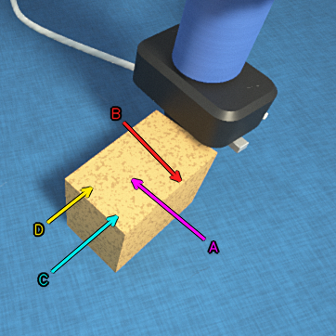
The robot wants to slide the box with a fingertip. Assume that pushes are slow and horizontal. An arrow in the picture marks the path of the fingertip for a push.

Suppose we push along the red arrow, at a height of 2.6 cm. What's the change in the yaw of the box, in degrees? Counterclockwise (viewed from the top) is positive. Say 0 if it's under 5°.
-50
